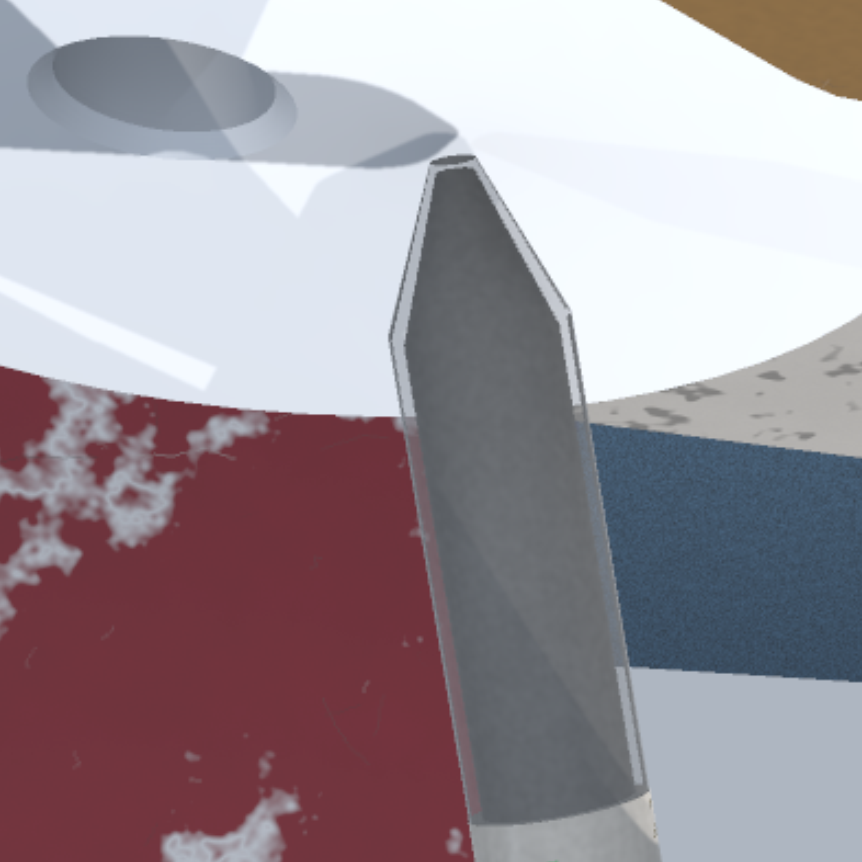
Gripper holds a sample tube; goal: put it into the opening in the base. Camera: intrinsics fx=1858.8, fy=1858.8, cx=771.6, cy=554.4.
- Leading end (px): [453, 160]
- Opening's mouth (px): [164, 102]
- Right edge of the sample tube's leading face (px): [475, 157]
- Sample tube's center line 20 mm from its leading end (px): [500, 449]
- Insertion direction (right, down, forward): [-0.03, -0.97, 0.25]
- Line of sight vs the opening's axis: 63.0°
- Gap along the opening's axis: 0.2 cm
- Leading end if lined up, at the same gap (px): [163, 128]
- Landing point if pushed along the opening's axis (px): [453, 134]
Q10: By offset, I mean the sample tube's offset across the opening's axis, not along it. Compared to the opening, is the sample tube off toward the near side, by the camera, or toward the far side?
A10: Toward the far side, 1 mm.
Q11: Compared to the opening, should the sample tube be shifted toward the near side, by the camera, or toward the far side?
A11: Toward the near side, 1 mm.
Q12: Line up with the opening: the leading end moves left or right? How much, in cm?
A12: 1.9 cm left
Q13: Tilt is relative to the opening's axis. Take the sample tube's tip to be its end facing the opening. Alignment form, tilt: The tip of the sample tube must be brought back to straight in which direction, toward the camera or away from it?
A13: The tip must be brought back 14.2° away from the camera.
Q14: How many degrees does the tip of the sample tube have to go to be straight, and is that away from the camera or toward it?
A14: 14.2°, away from the camera
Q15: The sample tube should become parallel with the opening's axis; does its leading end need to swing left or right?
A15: Right
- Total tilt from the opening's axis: 18.2°
